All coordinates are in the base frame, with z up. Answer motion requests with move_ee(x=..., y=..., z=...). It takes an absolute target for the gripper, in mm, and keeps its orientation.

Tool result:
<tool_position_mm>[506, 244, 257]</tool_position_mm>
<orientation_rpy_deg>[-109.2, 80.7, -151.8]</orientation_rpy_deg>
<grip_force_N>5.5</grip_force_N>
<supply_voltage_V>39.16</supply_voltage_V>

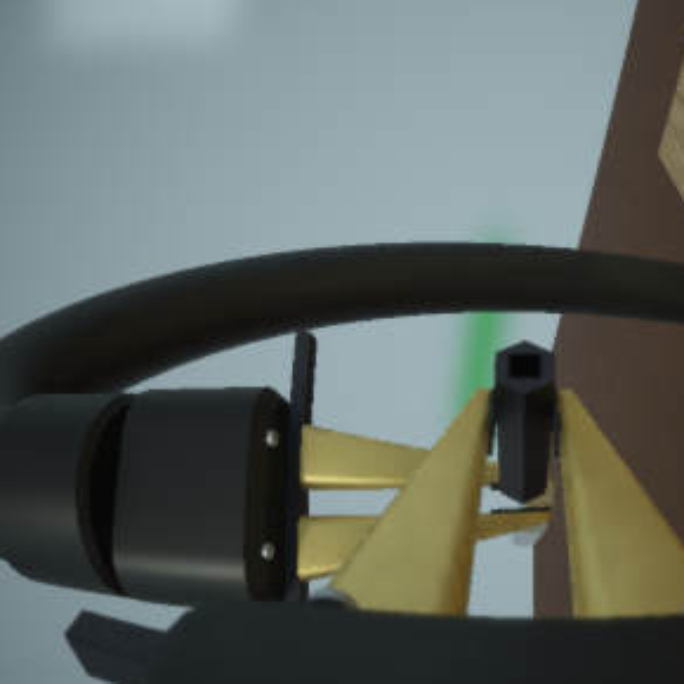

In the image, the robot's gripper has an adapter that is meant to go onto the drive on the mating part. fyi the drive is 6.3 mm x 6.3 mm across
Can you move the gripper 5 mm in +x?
move_ee(x=511, y=244, z=257)
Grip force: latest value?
5.5 N
